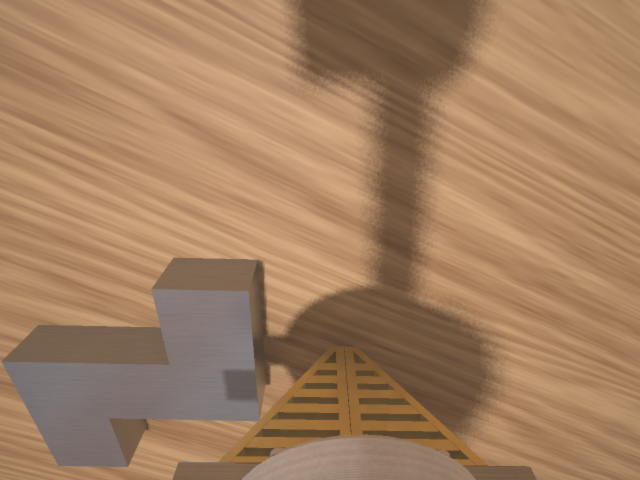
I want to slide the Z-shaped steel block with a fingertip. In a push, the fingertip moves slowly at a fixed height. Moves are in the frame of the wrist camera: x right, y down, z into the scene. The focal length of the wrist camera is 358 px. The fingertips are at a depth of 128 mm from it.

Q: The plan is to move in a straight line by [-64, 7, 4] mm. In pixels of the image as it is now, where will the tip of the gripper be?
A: [167, 367]

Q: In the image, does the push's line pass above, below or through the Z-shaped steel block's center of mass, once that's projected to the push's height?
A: Through it

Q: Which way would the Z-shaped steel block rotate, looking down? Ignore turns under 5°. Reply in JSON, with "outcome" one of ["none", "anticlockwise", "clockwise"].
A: {"outcome": "none"}

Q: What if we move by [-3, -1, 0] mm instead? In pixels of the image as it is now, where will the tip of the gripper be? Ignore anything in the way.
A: [335, 350]
